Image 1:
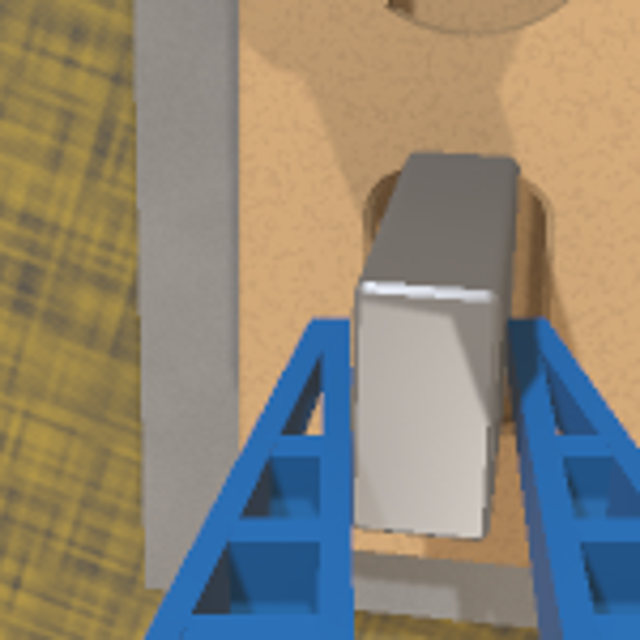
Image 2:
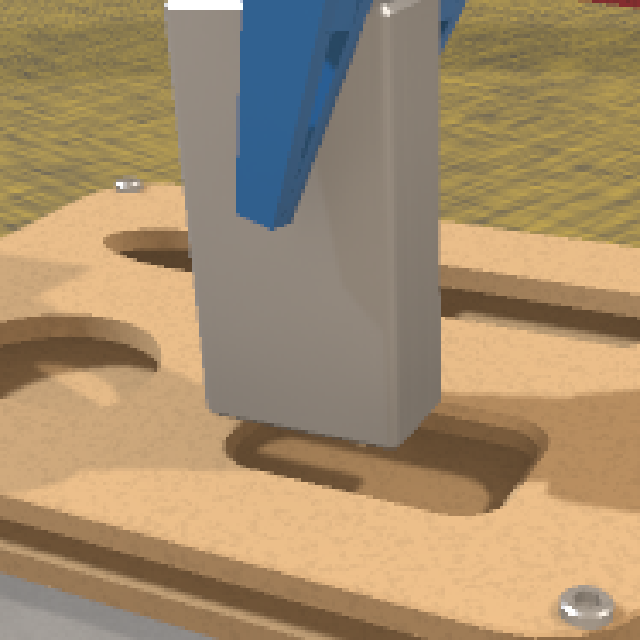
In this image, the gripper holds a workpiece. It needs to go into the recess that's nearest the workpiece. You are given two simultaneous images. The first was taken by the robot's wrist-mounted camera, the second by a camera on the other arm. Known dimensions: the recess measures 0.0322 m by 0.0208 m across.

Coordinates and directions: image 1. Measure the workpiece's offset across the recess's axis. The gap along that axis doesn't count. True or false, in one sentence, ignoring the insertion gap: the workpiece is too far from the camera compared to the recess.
False, it is not too far from the camera.
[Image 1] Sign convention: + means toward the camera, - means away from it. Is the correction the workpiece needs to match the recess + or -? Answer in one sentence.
The correction is -.
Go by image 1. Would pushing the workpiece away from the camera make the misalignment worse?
No
